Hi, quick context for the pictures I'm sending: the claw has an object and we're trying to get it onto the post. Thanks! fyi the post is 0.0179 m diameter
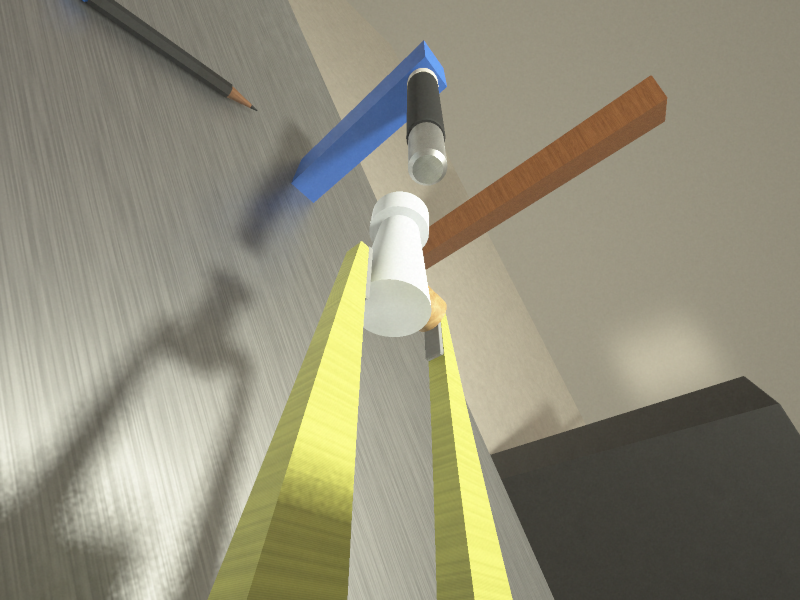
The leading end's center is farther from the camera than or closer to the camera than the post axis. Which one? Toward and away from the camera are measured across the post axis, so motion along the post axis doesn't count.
Farther

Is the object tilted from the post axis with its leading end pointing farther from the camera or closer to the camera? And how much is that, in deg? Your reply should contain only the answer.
Farther, 2.2 degrees

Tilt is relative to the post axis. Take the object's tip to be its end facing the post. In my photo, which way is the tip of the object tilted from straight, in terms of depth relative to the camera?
Away from the camera

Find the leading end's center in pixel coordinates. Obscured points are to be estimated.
(400, 217)

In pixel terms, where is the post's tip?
(427, 169)

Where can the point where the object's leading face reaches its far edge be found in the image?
(401, 240)

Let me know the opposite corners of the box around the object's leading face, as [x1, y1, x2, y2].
[372, 191, 428, 240]

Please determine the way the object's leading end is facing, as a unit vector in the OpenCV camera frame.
[0.05, -0.68, 0.73]

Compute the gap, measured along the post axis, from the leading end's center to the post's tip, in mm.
23.5 mm

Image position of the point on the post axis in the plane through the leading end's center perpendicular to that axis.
(429, 196)

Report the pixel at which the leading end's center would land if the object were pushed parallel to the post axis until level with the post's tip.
(401, 189)

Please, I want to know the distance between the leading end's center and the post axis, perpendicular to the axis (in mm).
15.4 mm
